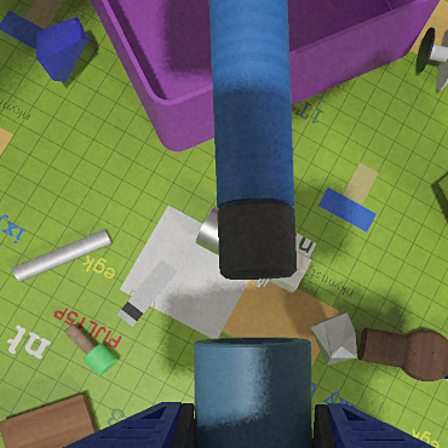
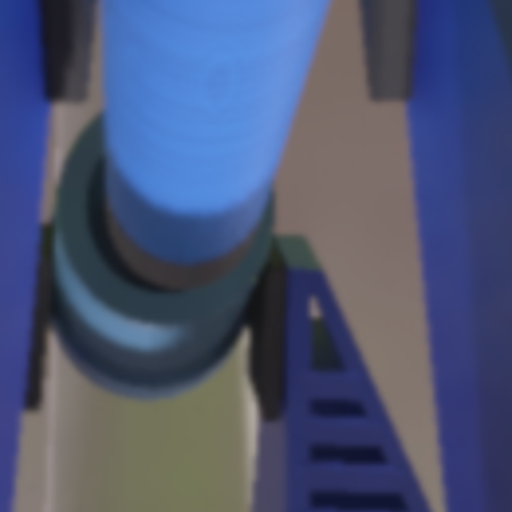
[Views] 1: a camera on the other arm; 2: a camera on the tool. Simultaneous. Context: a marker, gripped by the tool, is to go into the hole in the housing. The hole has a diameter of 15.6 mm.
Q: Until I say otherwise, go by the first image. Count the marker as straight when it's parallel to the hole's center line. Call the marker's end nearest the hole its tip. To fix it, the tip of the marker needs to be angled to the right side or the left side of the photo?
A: It needs to be angled to the left side.

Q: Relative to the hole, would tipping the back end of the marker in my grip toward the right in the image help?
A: Yes

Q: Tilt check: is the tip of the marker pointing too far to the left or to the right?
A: right

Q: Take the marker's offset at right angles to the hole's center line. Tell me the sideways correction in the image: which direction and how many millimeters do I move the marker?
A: Left, 1.2 mm

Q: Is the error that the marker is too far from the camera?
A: No

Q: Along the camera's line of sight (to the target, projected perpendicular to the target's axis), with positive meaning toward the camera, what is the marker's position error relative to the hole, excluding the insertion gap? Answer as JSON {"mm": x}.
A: {"mm": 2.4}
